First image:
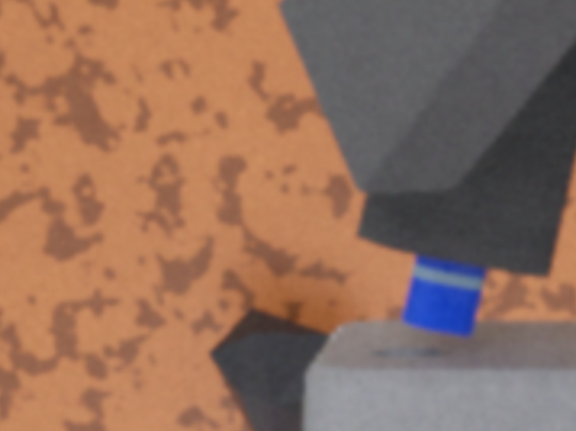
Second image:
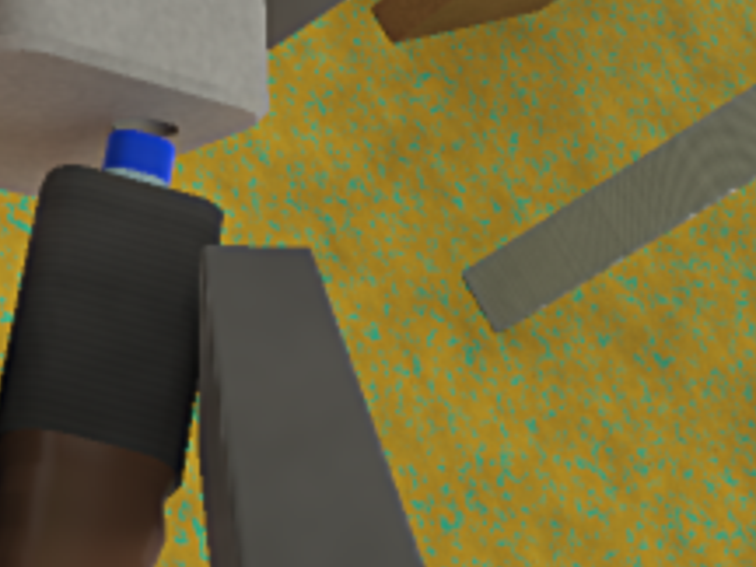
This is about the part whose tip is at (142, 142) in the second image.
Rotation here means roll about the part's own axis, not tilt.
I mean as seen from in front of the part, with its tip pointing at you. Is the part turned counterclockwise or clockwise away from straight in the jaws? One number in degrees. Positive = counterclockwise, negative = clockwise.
+13
